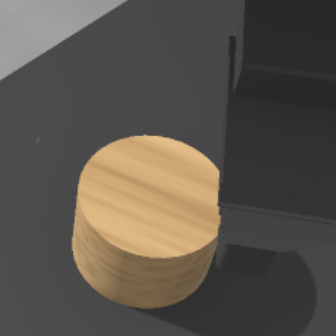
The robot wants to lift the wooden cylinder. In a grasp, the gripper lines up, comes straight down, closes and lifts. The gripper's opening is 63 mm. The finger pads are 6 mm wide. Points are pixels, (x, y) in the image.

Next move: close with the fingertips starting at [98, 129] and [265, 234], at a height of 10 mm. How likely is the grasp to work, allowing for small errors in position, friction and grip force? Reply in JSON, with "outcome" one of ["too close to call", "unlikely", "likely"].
{"outcome": "unlikely"}
